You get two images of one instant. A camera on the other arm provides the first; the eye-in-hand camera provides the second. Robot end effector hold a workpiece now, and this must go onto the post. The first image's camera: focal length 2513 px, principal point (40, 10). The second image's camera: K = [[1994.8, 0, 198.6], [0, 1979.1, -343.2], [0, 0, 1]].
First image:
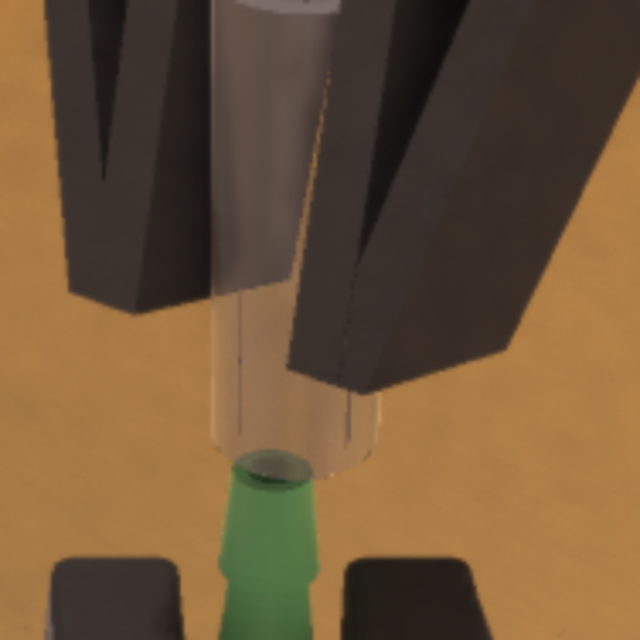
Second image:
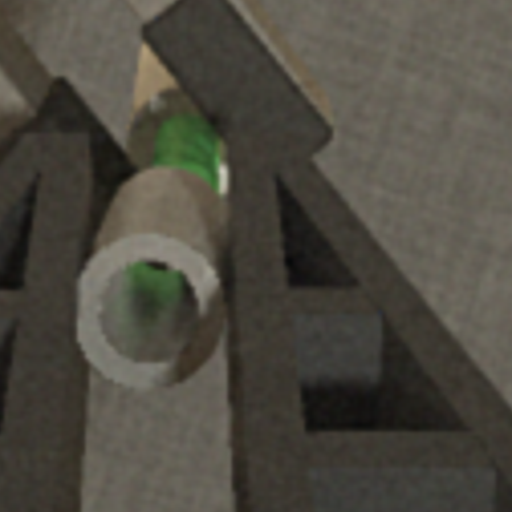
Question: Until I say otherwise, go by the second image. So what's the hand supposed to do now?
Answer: Tilt the workpiece's back end 4° down in the image, pivoting on its leading end. Shift the workpiece 1 mm right. Then push it straight on.
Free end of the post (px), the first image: (272, 470)
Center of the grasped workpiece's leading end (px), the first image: (293, 434)
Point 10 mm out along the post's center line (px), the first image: (277, 331)
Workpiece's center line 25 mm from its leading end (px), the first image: (301, 81)
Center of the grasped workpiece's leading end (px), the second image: (167, 229)
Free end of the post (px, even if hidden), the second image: (185, 219)
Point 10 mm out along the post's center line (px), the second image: (184, 249)
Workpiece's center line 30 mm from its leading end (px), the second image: (150, 305)
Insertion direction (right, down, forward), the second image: [0.00, 0.03, 1.00]
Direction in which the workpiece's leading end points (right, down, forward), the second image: [0.03, 0.11, 0.99]
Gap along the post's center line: 3 mm
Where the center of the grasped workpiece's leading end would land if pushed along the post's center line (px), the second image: (168, 220)
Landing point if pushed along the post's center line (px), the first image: (292, 477)
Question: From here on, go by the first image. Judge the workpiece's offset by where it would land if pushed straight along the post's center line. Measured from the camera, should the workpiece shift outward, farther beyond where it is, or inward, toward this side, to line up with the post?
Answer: Outward
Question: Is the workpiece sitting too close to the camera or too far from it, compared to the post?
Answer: Too close
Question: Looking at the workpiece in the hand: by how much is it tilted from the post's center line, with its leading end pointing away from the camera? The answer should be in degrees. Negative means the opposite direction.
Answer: 4
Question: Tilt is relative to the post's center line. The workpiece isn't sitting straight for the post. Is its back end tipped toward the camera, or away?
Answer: Toward
